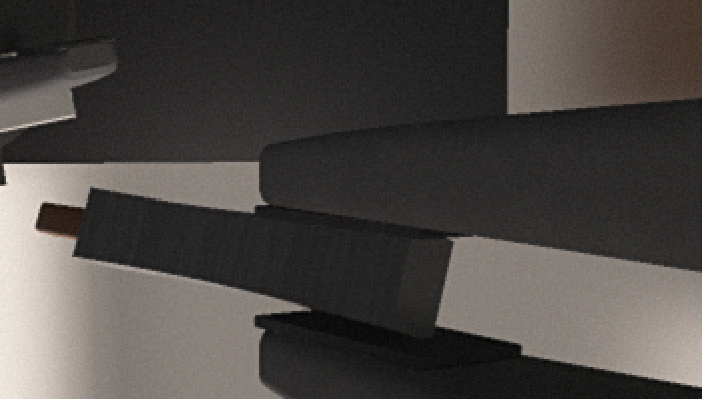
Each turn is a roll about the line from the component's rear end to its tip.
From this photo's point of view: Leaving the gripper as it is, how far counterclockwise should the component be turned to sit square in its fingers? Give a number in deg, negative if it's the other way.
18
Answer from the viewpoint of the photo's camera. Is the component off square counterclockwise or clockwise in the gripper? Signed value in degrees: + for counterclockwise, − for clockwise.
-18
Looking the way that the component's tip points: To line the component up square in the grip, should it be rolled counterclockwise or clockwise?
counterclockwise
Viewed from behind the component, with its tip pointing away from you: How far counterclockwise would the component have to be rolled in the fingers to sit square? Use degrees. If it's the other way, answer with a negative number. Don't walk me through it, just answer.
18
